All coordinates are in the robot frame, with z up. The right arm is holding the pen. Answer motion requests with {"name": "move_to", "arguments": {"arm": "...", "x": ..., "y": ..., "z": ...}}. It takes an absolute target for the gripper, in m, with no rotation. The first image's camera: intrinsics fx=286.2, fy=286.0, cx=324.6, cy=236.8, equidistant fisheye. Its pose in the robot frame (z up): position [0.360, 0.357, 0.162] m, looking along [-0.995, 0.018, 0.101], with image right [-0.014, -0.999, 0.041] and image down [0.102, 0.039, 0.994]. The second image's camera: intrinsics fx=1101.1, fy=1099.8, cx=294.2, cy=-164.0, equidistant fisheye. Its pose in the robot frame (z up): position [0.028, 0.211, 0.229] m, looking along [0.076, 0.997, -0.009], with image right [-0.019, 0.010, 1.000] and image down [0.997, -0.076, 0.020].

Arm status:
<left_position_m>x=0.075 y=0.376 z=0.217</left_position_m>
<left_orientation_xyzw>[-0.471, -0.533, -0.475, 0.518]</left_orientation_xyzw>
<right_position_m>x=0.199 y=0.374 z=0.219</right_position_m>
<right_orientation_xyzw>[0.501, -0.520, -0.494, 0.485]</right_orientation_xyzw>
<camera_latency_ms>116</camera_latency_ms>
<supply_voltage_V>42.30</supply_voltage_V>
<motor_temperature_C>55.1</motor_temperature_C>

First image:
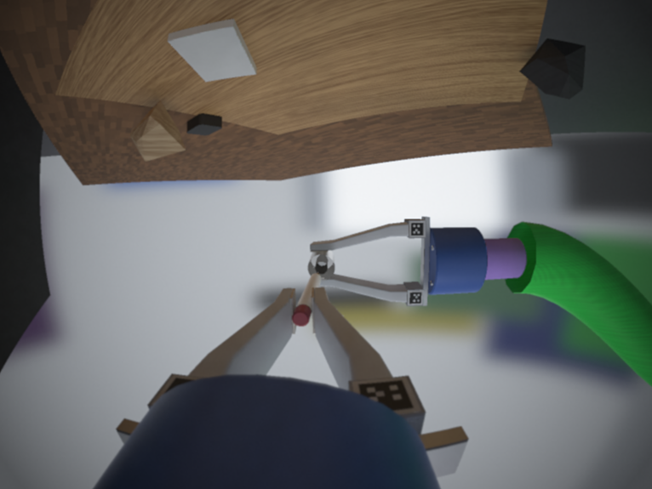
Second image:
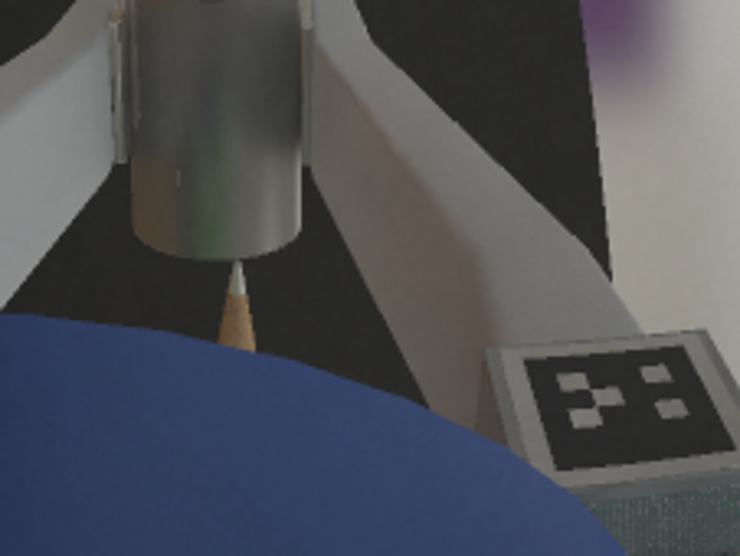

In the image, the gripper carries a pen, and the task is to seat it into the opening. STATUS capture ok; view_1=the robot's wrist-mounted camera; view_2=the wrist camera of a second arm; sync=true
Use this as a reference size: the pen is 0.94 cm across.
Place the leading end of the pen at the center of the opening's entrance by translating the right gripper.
{"name": "move_to", "arguments": {"arm": "right", "x": 0.191, "y": 0.371, "z": 0.216}}
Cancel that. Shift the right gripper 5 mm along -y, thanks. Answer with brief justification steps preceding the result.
Now at x=0.199 y=0.374 z=0.219
Move by x=0.000 y=-0.005 z=0.000
x: 0.199 + 0.000 = 0.199
y: 0.374 - 0.005 = 0.369
z: 0.219 + 0.000 = 0.219
Final answer: {"name": "move_to", "arguments": {"arm": "right", "x": 0.199, "y": 0.369, "z": 0.219}}
